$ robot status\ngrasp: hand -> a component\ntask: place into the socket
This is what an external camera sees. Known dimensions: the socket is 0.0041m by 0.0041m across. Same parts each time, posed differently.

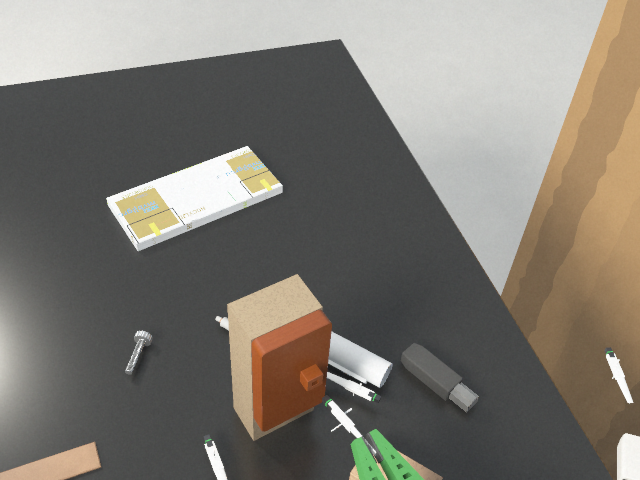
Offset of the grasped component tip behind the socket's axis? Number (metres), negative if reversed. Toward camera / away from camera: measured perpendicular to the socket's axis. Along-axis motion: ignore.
-0.0009

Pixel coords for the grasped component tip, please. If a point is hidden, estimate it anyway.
(324, 398)

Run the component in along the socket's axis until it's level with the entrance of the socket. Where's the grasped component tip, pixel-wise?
(313, 383)

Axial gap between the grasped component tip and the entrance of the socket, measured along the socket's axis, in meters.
0.0110 m

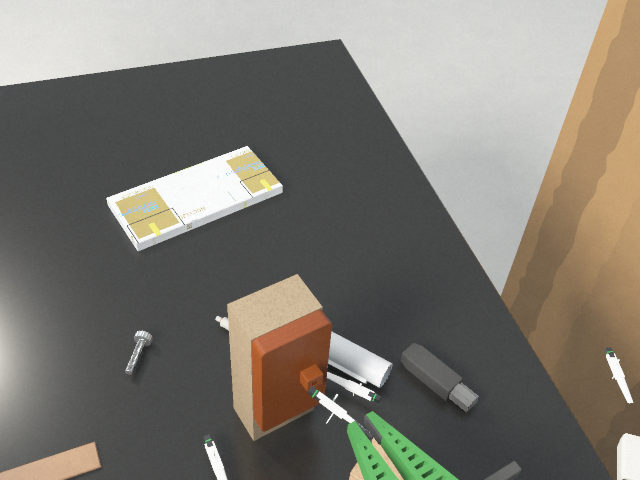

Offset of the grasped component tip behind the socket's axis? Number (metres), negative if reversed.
-0.0042

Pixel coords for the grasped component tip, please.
(309, 389)

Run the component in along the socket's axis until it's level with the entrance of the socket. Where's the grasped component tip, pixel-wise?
(306, 385)

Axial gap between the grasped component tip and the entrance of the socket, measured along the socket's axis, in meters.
0.0032 m

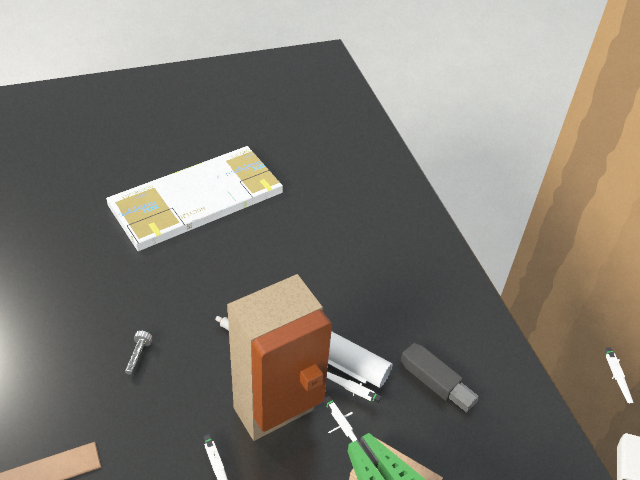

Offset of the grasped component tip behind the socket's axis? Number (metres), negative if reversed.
0.0000

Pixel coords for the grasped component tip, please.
(326, 398)

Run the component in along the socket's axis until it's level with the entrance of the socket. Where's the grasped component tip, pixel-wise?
(315, 382)

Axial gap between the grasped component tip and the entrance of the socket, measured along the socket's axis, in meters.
0.0117 m
